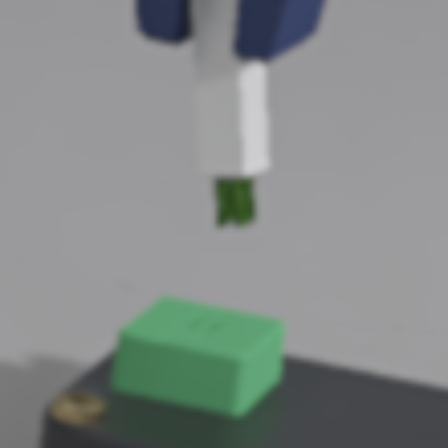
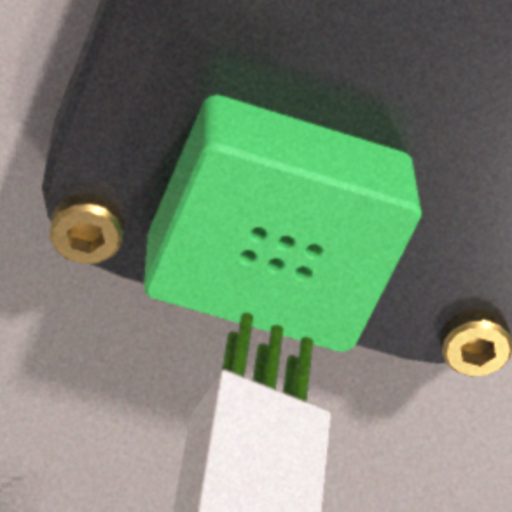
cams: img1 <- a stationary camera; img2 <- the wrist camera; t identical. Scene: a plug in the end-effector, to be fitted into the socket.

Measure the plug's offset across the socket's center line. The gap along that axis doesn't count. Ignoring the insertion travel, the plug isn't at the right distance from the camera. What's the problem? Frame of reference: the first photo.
It's too far from the camera.

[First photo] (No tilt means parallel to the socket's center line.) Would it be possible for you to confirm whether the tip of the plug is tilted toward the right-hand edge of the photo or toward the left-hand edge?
It is tilted toward the right-hand edge.

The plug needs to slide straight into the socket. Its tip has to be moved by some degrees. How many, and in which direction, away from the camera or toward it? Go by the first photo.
7 degrees, away from the camera.

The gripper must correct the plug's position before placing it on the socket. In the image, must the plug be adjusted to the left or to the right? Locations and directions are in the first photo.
To the left
